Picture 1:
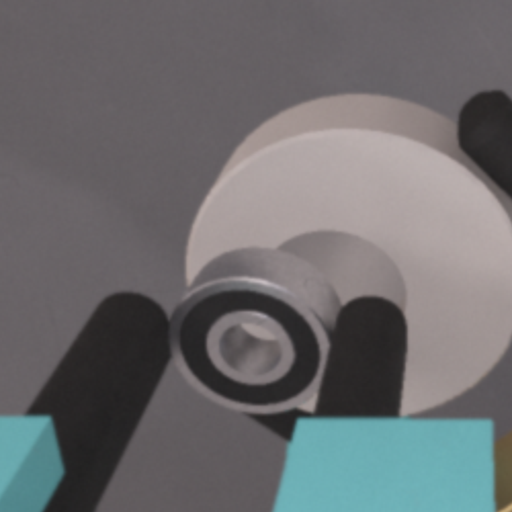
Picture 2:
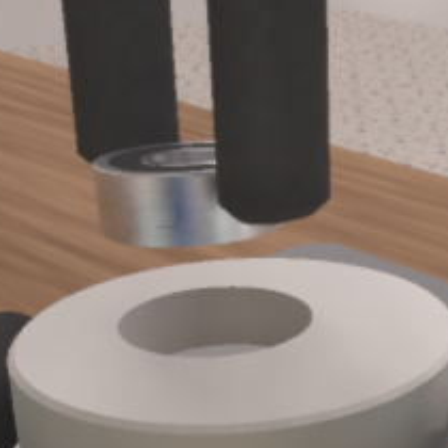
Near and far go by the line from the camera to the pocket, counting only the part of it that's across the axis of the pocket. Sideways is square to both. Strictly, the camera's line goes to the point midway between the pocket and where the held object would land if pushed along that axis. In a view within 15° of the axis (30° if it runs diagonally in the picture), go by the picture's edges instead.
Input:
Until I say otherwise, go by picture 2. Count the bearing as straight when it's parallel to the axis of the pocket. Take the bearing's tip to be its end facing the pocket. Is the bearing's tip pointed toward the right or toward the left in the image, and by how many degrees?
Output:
Toward the right, 2°
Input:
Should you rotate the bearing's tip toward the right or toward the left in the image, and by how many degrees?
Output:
Toward the left, 2°
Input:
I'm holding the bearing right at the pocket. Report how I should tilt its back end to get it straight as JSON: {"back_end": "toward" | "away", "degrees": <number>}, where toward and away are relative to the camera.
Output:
{"back_end": "toward", "degrees": 3}
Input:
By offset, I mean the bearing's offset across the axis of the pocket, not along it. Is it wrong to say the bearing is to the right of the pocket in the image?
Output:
Yes
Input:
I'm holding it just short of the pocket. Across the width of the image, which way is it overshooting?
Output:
To the left.
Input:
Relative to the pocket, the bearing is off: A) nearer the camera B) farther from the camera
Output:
B
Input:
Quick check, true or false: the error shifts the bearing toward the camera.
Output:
False
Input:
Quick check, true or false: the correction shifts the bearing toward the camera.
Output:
True
